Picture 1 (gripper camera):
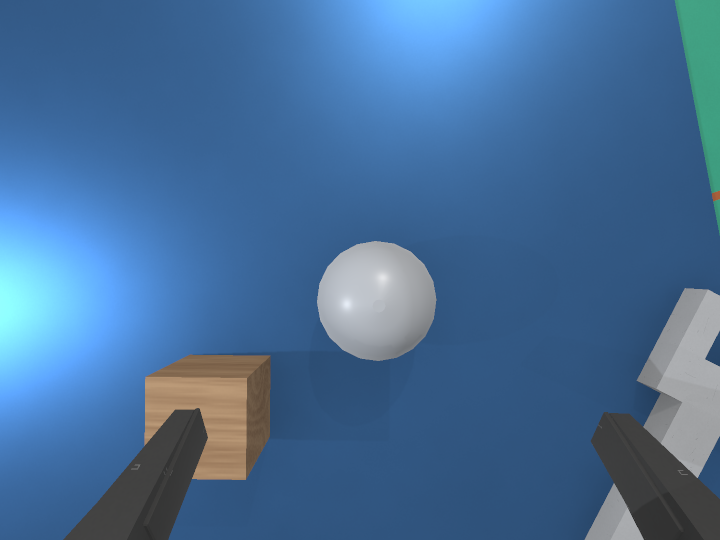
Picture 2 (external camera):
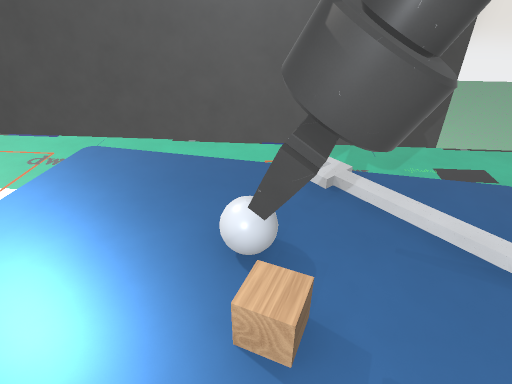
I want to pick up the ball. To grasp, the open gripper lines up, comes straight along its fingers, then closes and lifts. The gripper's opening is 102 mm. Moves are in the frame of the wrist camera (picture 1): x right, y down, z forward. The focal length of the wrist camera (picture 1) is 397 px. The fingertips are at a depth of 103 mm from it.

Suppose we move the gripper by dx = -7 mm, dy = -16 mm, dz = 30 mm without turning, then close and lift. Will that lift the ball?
No

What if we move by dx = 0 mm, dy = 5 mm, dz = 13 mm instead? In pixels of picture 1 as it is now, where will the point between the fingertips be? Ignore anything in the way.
(395, 424)

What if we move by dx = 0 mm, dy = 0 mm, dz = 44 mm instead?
(387, 378)

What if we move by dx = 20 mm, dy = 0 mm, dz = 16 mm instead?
(459, 403)

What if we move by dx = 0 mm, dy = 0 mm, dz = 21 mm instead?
(392, 398)
